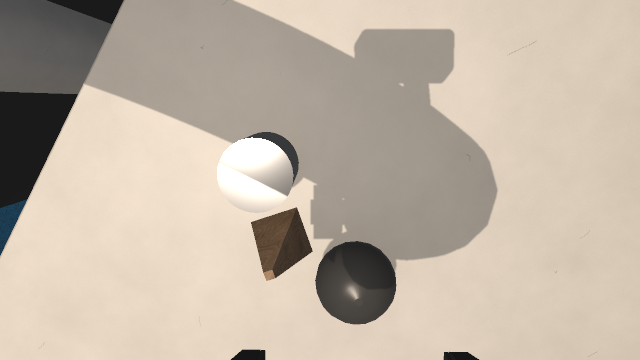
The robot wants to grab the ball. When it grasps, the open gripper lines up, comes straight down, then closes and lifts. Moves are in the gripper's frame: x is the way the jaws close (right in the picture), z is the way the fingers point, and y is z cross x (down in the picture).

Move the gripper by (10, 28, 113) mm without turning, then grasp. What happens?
It's held firmly, and lifts cleanly.
